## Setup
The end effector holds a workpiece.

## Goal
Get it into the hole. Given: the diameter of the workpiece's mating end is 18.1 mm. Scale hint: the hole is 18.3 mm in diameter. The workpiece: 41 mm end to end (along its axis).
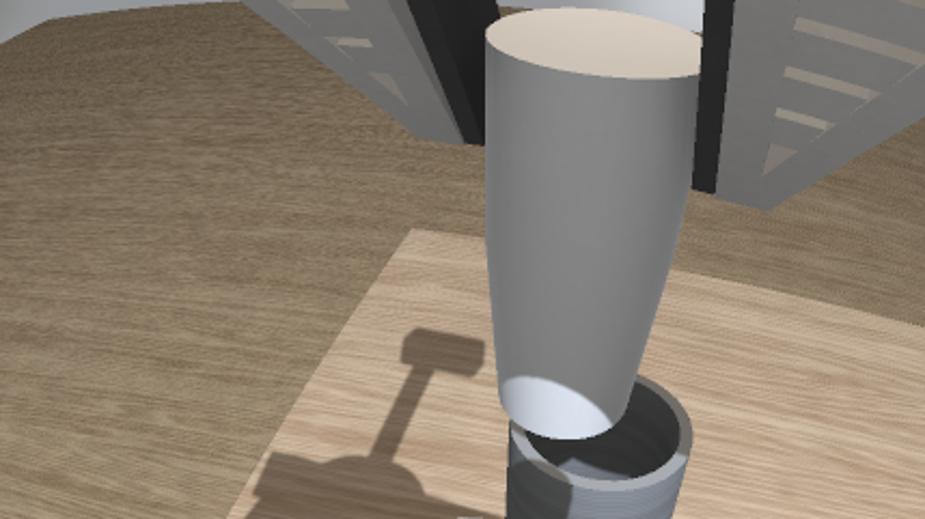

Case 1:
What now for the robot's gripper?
Tilt the workpiece's tail end 3 degrees away from the camera, pivoting on its lower end. Move the workpiece 5 mm right and 1 mm toward the camera. Then push it straight in.

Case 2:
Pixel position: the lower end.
[563, 392]

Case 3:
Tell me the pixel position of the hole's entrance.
[602, 422]

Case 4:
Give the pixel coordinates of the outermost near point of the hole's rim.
[596, 479]

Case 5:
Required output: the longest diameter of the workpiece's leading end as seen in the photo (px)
129 px

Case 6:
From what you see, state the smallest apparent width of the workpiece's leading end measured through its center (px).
87 px

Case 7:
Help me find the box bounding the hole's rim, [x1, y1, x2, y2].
[522, 372, 680, 480]

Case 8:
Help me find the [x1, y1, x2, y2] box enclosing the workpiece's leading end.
[498, 351, 626, 439]

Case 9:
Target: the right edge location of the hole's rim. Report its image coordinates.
[680, 433]

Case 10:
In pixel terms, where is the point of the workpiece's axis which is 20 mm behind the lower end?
[579, 242]

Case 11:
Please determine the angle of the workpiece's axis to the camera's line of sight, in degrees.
47 degrees

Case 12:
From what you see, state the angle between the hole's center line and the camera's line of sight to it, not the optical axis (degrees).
48 degrees

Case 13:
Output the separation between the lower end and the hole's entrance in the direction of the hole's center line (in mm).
3 mm

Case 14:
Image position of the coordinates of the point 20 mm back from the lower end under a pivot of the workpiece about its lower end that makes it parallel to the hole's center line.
[580, 237]

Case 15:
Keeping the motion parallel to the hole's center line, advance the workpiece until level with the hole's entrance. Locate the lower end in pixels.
[560, 414]

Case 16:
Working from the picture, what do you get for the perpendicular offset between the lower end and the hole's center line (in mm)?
5 mm
